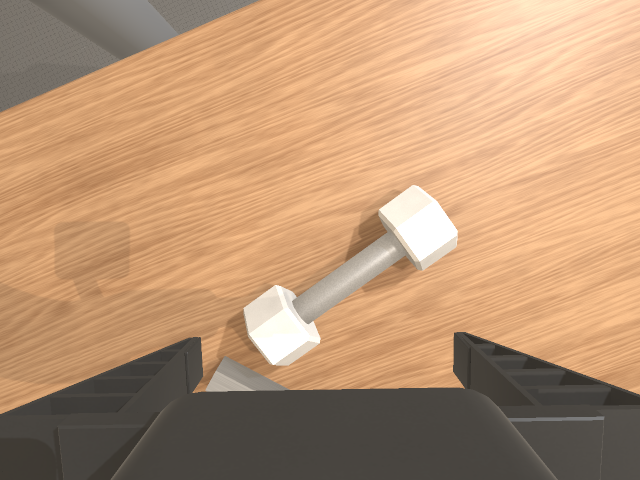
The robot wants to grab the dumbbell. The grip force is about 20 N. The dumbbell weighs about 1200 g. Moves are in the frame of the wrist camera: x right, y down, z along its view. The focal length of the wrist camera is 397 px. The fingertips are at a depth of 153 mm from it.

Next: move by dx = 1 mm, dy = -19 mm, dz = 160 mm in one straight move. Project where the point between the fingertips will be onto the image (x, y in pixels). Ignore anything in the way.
(325, 271)

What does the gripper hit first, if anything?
Nothing

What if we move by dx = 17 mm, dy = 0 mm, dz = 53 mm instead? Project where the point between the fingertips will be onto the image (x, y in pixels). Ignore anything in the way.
(357, 324)

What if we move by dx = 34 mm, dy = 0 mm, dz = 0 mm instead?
(415, 354)

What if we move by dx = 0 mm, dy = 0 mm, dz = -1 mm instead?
(327, 355)
